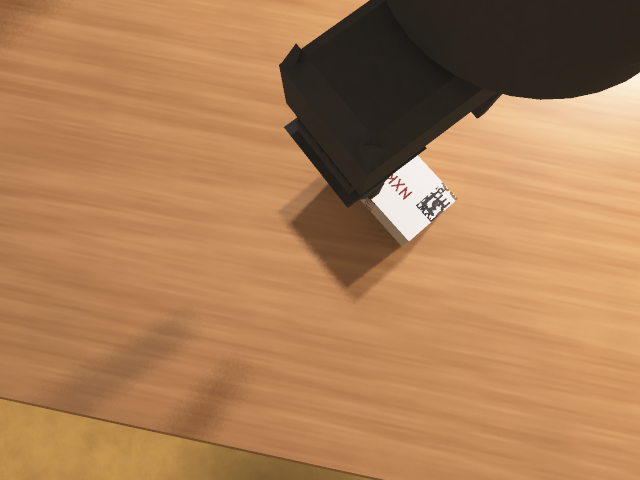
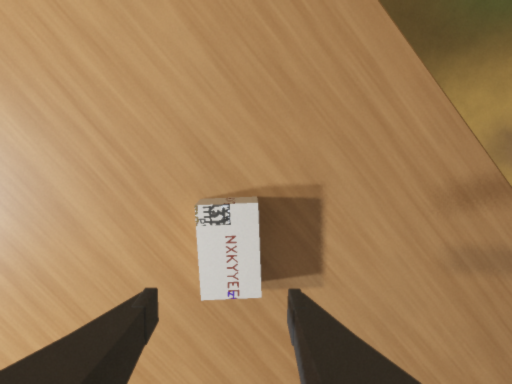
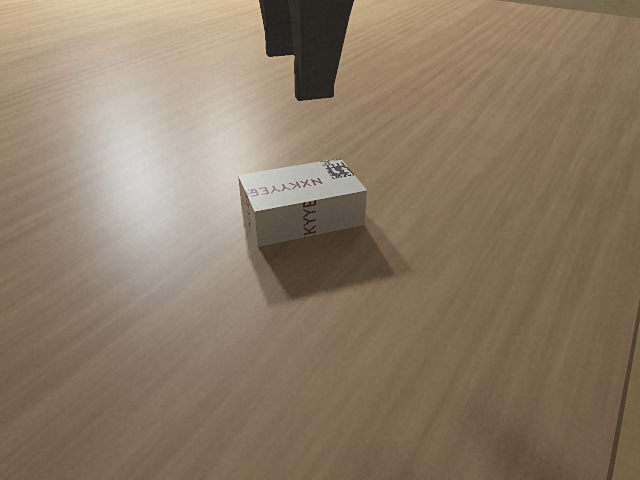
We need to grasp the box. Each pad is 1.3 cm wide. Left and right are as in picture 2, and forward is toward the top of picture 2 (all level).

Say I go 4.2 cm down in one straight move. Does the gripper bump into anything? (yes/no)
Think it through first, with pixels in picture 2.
Path of the gripper's tip: (223, 305) to (229, 265)
Height above the table: 8.1 cm to 3.9 cm
Nothing is in the way.
Answer: no
